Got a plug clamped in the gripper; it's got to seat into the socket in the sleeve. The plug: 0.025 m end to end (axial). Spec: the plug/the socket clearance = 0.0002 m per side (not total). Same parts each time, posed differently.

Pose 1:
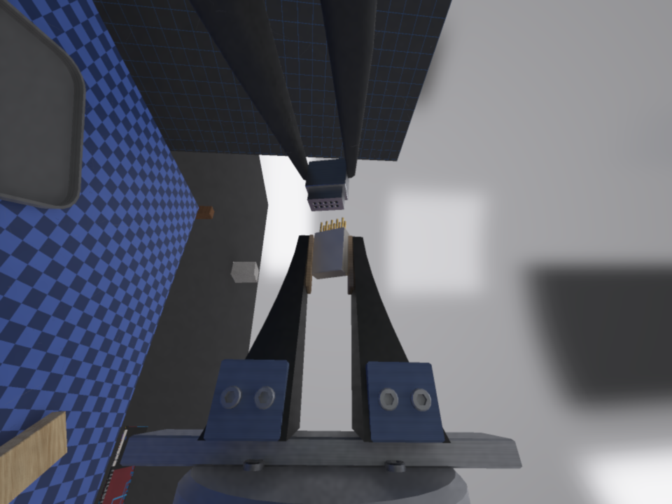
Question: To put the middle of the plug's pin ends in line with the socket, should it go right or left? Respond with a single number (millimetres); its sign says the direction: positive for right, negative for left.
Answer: -4
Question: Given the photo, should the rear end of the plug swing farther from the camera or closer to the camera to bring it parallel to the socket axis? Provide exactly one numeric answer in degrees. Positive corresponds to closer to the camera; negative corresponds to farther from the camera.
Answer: 0
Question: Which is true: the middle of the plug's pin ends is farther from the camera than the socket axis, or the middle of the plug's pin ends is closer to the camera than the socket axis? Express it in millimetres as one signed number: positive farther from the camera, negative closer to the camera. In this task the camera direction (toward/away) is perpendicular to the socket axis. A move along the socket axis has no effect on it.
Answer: -1
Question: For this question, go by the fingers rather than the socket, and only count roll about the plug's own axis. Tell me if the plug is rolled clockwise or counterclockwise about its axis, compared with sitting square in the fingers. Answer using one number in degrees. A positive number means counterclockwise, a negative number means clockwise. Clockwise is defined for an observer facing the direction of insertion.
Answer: +26
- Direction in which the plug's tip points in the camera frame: [0.06, -0.87, 0.49]

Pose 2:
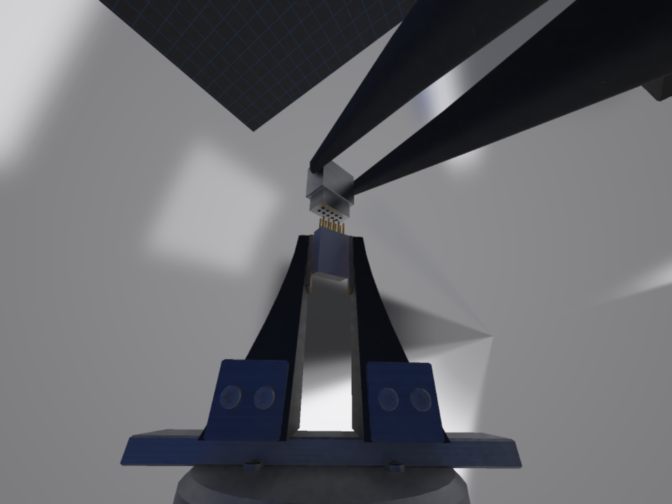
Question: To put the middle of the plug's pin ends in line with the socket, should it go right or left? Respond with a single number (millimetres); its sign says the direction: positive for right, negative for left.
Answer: -1
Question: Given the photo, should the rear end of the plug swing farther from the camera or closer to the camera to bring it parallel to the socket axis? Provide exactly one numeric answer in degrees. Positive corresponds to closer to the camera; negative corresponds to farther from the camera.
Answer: +2
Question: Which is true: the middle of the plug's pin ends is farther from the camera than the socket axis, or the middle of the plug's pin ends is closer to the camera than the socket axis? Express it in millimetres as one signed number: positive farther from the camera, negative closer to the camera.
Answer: +2
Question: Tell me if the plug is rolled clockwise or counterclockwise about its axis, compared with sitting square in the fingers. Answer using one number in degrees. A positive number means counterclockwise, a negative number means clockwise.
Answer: -31
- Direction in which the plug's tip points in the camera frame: [0.04, -0.91, 0.40]

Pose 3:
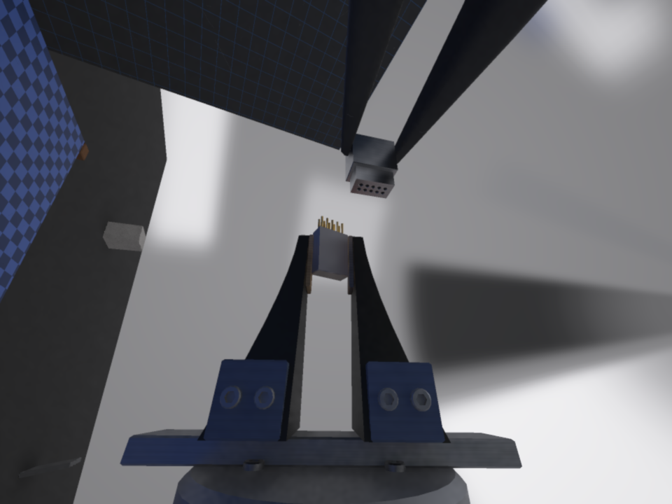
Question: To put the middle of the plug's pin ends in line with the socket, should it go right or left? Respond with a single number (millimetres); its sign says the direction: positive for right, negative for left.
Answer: +18
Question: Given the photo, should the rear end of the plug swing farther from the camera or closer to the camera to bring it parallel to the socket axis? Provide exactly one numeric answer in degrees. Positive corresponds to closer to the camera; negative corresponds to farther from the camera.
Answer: 0
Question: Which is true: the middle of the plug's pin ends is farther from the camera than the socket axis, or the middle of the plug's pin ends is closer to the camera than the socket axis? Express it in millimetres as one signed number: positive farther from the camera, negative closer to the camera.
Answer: +11
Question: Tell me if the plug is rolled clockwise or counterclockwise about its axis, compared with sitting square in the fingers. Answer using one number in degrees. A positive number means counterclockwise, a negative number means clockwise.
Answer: -30
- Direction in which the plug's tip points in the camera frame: [0.00, -0.89, 0.45]

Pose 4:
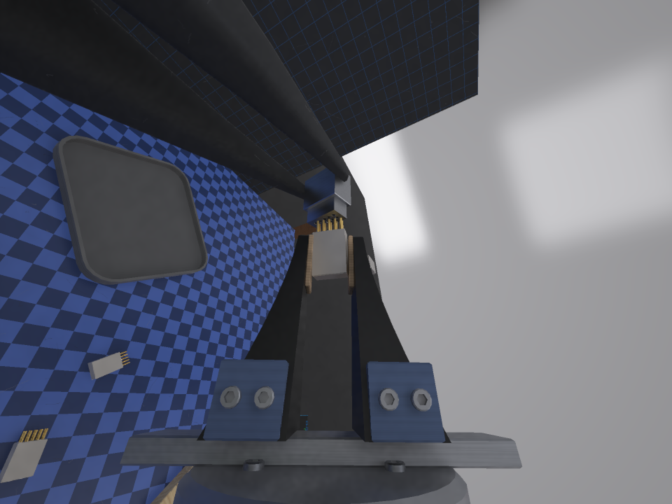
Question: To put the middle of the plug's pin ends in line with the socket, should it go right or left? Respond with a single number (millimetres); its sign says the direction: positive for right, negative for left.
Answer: -1
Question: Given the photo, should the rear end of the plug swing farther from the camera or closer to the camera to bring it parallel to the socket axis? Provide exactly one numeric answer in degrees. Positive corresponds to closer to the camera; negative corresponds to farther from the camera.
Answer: +2
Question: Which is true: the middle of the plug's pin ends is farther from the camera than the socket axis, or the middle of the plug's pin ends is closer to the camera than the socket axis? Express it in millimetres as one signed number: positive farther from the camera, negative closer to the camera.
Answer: -1
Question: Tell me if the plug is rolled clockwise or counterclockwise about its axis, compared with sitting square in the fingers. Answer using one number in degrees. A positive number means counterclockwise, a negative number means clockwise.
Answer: +14
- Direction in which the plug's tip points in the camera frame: [-0.03, -0.92, 0.40]
